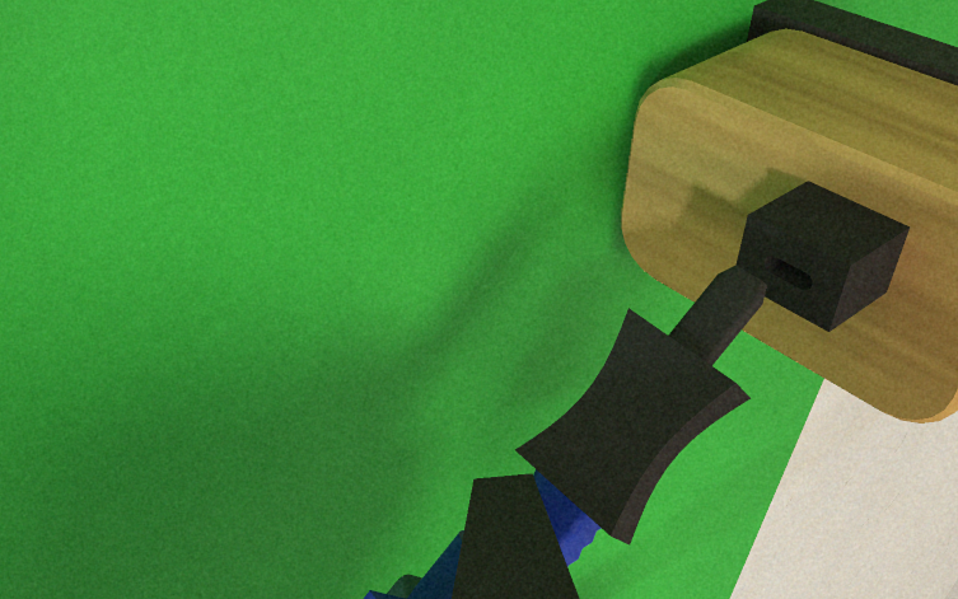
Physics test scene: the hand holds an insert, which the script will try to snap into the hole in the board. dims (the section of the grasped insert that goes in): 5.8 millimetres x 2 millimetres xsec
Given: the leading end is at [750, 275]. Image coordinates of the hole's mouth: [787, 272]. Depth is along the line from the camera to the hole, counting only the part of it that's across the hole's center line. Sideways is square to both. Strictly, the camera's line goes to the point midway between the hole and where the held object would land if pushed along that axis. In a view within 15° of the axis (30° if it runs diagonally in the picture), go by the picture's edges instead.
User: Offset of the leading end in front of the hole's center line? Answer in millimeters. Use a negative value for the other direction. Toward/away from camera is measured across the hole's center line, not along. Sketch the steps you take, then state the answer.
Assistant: Leading end at [750, 275], hole at [787, 272]
Gap along the axis ≈ 7.6 mm
Pushed straight in, it lands at [794, 248]
Its miss has a component of 19.1 px toward the viewer
Scale that way ≈ 7.25 px/mm
Offset = 19.1 / 7.25 = 2.6 mm
Answer: 2.6
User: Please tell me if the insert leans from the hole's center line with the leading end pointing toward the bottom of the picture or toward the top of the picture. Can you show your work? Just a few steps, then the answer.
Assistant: Leading end at [750, 275]
30 mm back along its center line: [572, 494]
If it were straight, that would be at [548, 398]
The difference has a component of 101.1 px toward the bottom of the picture
At about 10.18 px/mm, that's 101.1 / 10.18 = 9.9 mm
Its tail end leans asin(9.9 / 30) = 19° that way, so its leading end points toward the top of the picture
Answer: up
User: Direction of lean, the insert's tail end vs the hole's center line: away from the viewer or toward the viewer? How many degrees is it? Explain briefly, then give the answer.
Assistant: If it were straight, the insert would be seen about 44° from end-on
It's seen about 81° from end-on
Its tail end leans 81 - 44 = 37° away from the viewer, so its leading end points toward the viewer
Answer: away, 37°
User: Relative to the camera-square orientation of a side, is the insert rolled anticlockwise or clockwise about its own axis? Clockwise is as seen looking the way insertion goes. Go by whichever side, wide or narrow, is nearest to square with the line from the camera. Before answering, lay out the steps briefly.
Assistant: Across its leading end, its midline runs from [735, 266] to [766, 284]
Square to the camera, that would run from [734, 264] to [766, 286]
So it's rolled about 25° anticlockwise
Answer: anticlockwise
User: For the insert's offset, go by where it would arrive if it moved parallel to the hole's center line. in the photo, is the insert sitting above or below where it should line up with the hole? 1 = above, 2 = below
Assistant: 1
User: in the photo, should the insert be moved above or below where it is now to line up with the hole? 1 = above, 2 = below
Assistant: 2
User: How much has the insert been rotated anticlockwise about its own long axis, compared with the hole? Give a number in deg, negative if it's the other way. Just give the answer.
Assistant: -1
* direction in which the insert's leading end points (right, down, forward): [0.61, -0.79, -0.09]
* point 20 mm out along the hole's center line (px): [669, 346]
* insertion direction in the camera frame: [0.79, -0.40, 0.46]
